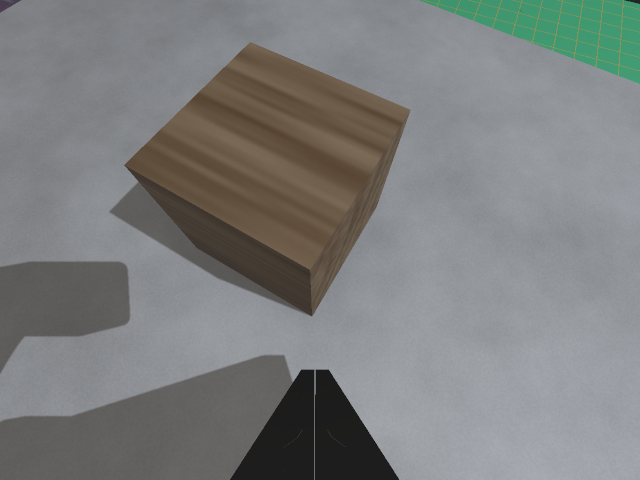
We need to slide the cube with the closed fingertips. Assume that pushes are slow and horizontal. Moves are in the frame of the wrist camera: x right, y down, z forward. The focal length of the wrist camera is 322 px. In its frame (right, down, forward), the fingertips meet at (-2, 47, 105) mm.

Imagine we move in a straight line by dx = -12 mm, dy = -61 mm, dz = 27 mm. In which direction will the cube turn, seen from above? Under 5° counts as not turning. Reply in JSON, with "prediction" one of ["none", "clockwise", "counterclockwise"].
{"prediction": "counterclockwise"}

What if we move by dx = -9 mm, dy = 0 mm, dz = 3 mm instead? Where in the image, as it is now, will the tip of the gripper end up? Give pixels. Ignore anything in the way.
(289, 381)

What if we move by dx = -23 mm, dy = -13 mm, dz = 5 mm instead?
(249, 339)
